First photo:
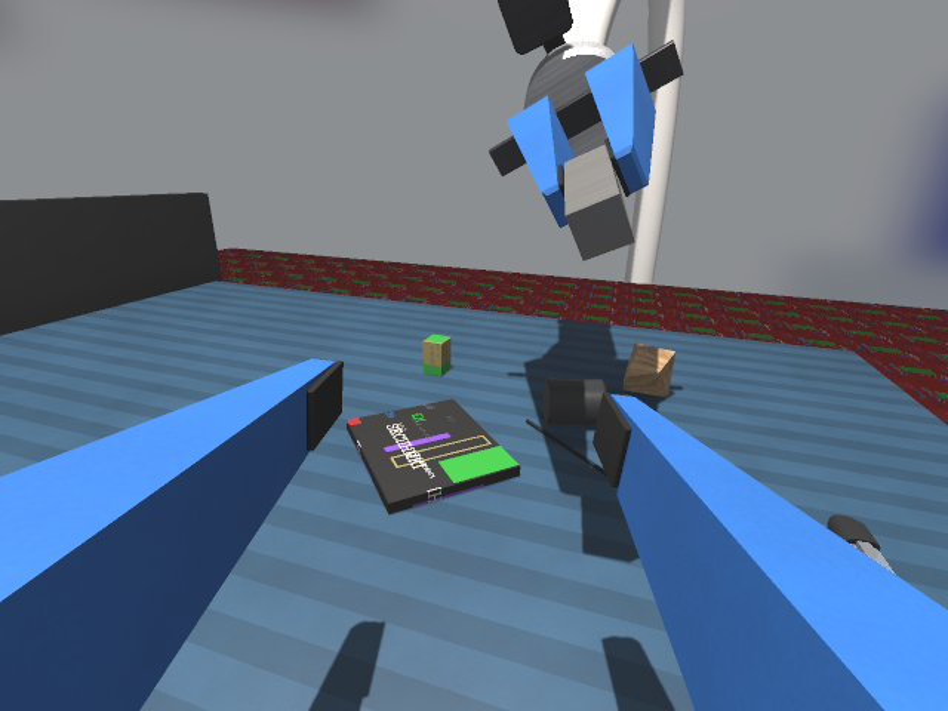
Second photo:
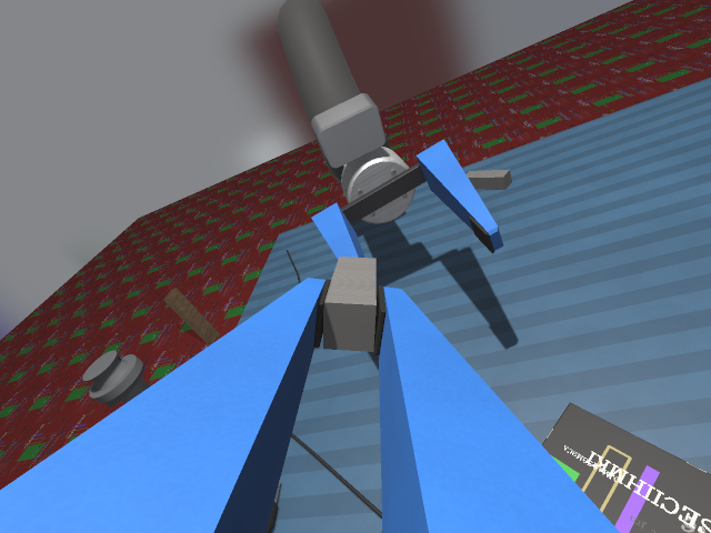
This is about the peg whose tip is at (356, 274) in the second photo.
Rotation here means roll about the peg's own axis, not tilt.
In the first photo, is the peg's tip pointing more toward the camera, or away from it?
toward

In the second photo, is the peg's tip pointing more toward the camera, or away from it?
away

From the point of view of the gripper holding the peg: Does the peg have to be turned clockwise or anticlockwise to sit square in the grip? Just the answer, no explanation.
clockwise

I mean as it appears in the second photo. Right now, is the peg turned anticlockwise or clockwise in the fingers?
anticlockwise

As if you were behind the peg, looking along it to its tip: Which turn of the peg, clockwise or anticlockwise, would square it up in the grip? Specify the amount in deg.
clockwise, 4.3°
